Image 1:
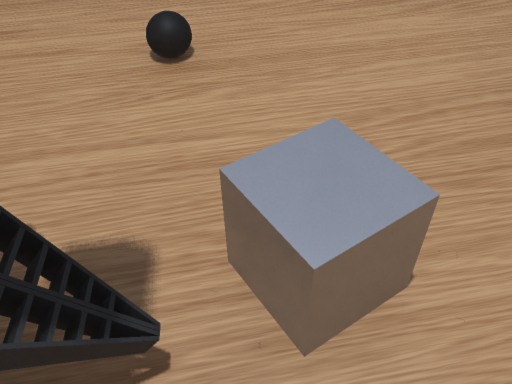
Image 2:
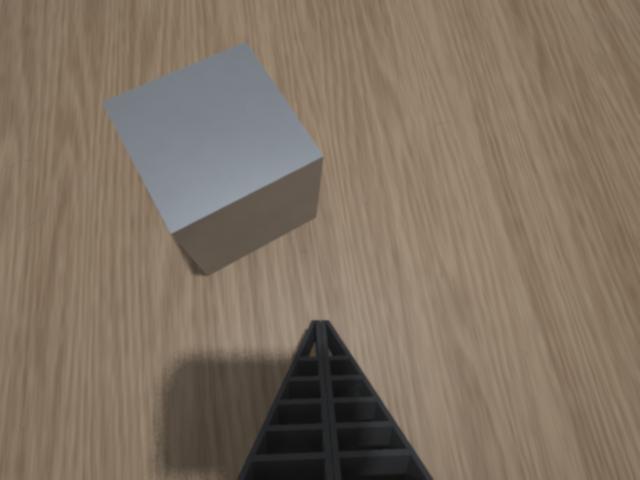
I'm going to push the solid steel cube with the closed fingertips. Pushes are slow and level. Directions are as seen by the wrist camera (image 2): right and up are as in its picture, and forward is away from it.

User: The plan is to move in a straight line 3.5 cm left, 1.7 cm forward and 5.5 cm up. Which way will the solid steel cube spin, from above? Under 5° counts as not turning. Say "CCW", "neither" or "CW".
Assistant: neither

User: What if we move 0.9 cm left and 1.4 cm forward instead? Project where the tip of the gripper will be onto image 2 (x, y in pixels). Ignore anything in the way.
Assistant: [297, 322]
